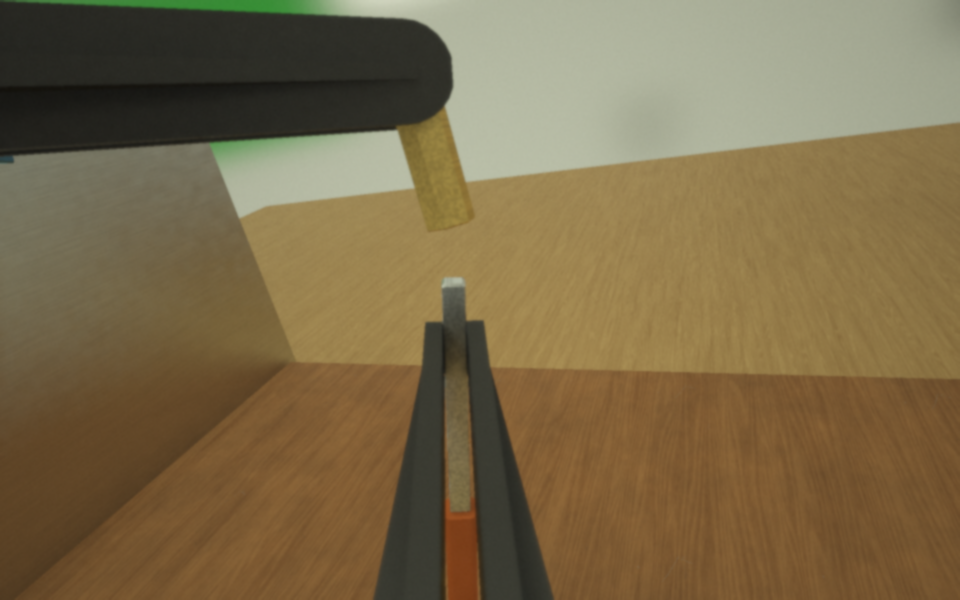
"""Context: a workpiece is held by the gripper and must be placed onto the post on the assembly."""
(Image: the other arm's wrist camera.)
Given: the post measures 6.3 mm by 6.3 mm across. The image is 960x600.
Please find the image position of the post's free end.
[453, 280]
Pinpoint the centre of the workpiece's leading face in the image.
[451, 224]
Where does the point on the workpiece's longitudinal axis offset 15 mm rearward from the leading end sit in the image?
[435, 165]
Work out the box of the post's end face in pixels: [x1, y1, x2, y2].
[443, 276, 463, 283]
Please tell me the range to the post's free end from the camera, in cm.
14.2 cm
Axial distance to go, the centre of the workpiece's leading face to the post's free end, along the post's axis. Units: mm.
15.4 mm
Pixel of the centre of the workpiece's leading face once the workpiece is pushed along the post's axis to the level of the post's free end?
[453, 282]
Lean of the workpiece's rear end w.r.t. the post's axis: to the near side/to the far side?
far side
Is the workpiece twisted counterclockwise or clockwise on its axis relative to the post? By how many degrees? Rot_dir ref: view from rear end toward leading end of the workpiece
16° clockwise
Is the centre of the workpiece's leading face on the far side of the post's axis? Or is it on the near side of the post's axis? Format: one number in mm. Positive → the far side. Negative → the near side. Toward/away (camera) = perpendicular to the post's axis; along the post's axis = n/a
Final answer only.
-2.2
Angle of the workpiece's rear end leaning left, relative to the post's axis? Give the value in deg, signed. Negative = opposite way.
14
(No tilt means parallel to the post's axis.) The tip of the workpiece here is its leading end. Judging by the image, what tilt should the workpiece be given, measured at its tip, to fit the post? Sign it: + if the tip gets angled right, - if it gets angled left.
-14°
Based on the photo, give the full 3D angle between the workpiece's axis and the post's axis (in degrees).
15
